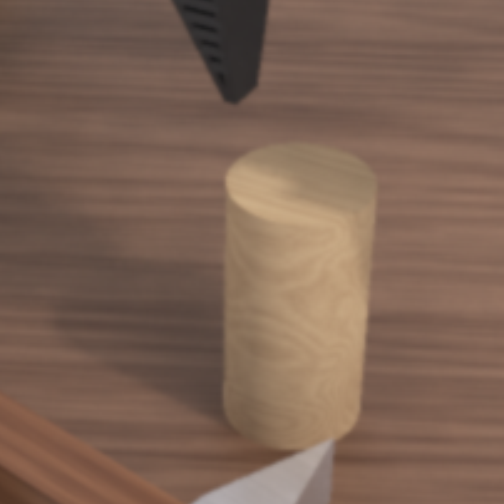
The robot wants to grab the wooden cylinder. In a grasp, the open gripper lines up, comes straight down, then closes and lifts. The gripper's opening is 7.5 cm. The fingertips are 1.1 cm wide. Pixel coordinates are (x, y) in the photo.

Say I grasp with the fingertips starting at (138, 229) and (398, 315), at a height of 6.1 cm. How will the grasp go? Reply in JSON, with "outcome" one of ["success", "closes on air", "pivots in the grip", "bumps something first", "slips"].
{"outcome": "slips"}
